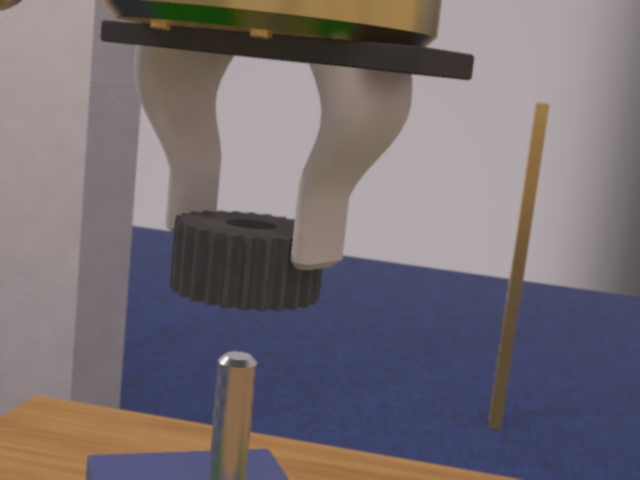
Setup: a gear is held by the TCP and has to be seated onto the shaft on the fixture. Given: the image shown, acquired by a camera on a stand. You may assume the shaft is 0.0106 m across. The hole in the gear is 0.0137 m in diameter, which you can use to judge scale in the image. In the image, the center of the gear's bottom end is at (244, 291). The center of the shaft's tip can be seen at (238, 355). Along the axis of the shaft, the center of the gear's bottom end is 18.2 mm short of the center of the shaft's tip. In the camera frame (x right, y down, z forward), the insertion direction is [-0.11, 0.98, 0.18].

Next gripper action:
It's lined up and straight, so push it straight on.
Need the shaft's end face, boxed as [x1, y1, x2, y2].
[225, 351, 251, 360]
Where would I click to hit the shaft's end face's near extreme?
(237, 359)
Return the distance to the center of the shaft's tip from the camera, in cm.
25.8 cm
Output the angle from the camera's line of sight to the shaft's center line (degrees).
72
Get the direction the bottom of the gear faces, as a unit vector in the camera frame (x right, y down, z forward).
[-0.11, 0.98, 0.18]
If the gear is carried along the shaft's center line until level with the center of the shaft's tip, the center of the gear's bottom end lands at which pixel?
(238, 355)
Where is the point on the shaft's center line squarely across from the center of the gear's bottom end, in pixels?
(244, 291)
